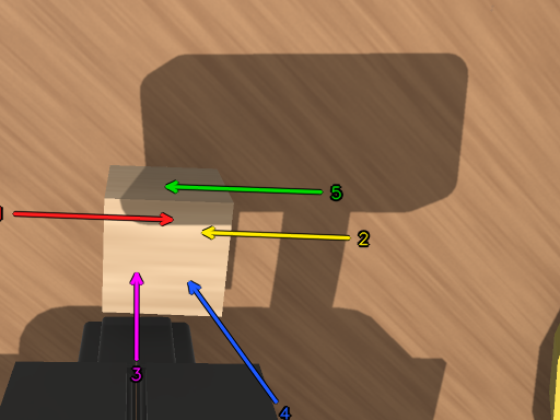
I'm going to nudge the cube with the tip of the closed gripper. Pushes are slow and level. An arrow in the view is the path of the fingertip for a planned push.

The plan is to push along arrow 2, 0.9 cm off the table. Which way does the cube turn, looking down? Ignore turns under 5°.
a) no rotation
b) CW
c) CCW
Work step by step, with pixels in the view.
The push goes from (348, 237) to (203, 232).
In the view, it goes mostly left.
The center of mass is at (162, 236). Projected to the push's height, it's at (161, 229).
The push's line passes through the center of mass.
Pushing left, through the center of mass, slides it with almost no turn.
Answer: a
